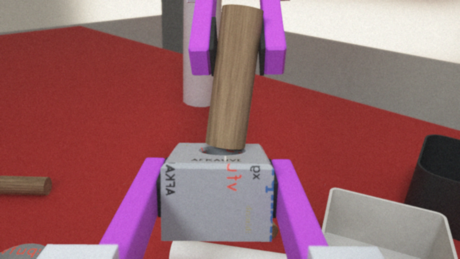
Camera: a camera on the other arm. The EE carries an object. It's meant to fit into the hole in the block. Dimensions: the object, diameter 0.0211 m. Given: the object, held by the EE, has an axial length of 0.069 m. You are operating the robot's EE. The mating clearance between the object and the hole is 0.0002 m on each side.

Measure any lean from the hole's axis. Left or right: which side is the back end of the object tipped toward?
Right
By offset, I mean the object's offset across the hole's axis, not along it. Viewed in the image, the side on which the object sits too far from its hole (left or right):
Right
